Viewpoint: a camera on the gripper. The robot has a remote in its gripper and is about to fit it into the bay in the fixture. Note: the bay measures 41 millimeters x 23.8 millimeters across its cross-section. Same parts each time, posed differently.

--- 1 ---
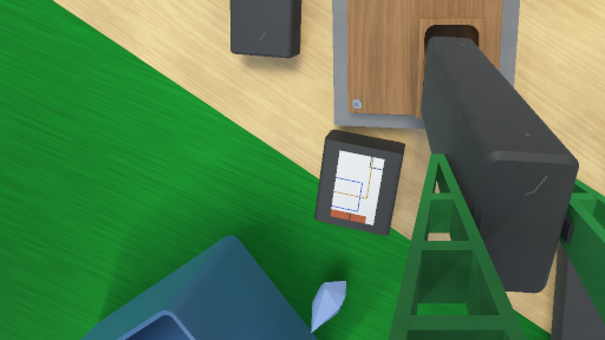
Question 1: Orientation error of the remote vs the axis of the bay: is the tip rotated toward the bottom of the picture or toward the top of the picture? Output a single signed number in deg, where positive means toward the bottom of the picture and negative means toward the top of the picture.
-9.5
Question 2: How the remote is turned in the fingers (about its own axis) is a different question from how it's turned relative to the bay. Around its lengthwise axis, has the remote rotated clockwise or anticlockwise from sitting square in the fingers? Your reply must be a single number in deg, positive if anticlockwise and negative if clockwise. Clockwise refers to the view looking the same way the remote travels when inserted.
-3.0
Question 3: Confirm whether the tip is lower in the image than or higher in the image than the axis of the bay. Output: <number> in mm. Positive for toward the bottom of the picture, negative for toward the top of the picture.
2.0
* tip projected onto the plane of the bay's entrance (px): [445, 74]

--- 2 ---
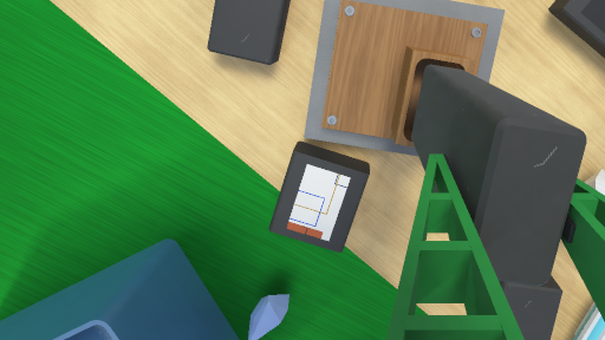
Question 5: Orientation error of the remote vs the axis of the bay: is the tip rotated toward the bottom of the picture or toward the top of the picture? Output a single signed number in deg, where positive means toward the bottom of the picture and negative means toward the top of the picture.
0.0
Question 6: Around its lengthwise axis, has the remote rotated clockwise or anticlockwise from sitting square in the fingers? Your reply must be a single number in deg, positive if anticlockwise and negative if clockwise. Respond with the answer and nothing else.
-9.6
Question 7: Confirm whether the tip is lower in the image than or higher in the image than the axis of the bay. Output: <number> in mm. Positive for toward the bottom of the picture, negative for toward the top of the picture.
-0.7
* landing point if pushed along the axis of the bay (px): [434, 101]

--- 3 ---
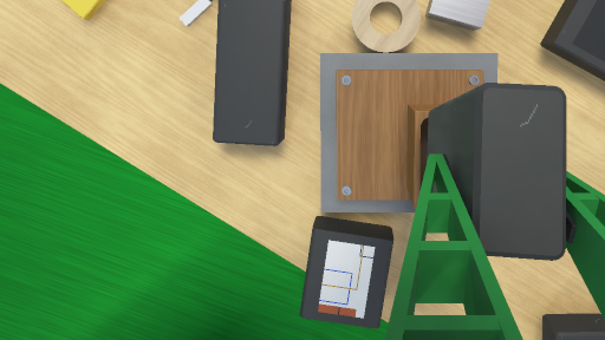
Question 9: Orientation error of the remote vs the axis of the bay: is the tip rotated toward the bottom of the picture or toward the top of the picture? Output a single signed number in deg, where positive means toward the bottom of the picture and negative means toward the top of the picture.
9.7
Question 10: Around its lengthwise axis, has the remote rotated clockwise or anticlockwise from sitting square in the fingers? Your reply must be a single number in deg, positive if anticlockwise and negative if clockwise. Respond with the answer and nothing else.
-3.3
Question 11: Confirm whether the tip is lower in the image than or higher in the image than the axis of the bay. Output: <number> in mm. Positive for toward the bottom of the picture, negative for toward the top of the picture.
-6.5
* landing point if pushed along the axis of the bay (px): [445, 146]

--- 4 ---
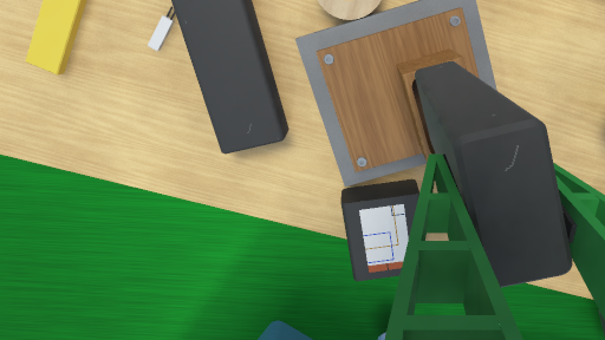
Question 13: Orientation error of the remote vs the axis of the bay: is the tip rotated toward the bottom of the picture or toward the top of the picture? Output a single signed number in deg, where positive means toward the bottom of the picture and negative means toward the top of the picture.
1.8
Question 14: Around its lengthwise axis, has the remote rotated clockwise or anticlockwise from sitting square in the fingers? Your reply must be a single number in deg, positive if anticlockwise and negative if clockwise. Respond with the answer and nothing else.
14.9
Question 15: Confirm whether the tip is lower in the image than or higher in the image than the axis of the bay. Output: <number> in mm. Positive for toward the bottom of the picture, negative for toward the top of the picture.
-6.1
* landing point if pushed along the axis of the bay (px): [440, 100]

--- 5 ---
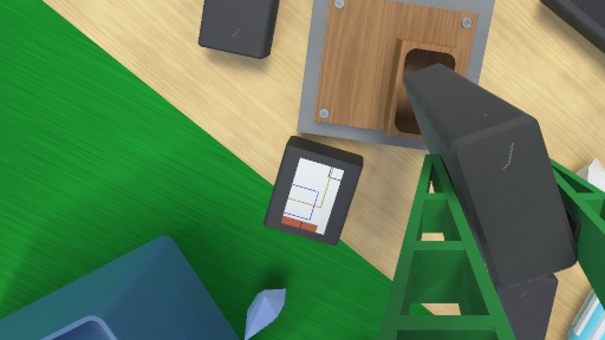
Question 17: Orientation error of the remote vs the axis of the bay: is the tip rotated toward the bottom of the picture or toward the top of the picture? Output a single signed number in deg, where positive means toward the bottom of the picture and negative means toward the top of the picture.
0.0
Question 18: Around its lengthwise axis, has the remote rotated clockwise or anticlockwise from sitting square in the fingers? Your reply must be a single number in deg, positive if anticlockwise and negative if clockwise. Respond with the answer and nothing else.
20.2
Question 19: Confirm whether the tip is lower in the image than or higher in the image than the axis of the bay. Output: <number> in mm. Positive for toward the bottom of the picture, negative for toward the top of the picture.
3.8
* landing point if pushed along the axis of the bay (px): [430, 101]

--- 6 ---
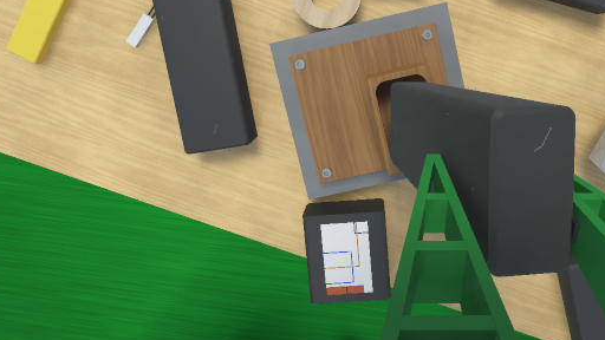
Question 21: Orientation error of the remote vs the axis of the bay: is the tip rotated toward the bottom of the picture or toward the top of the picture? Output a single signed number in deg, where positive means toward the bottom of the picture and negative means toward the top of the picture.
2.1
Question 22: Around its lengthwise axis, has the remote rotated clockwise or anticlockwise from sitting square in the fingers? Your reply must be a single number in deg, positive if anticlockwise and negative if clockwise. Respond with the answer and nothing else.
0.1
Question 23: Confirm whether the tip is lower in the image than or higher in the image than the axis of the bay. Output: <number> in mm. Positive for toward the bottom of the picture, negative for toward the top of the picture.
-0.2
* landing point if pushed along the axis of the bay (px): [409, 120]

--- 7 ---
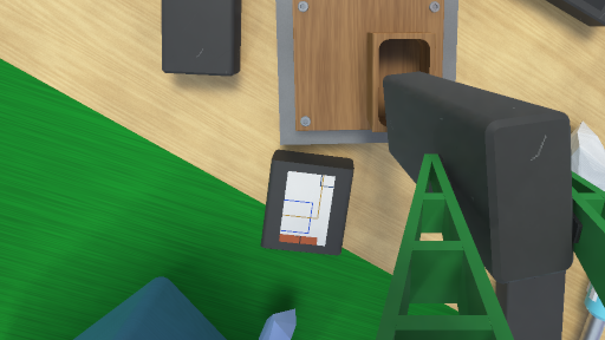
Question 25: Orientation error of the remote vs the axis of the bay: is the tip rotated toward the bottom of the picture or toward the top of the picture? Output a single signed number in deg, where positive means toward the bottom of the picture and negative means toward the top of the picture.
1.3
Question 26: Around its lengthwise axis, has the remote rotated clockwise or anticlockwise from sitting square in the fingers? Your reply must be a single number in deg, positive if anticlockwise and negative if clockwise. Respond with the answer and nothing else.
5.6
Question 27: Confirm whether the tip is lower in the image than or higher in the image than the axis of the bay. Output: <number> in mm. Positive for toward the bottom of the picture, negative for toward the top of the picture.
12.3
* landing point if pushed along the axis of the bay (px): [403, 109]

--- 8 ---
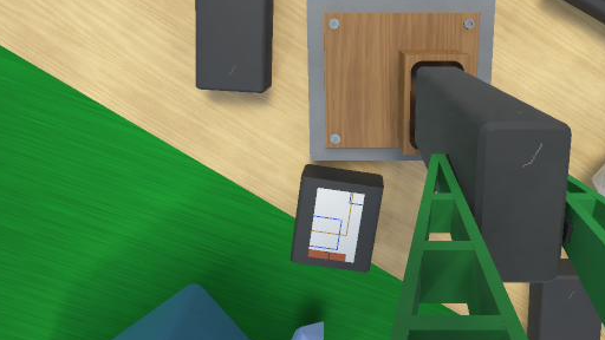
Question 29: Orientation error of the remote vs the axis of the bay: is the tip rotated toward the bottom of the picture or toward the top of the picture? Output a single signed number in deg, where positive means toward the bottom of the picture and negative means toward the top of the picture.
0.0
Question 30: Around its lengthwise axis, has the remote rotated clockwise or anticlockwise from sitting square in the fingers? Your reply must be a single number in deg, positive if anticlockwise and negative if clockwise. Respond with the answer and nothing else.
0.0
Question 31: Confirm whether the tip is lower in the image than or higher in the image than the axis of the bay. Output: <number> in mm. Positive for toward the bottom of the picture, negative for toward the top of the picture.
0.0
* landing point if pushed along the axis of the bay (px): [436, 106]
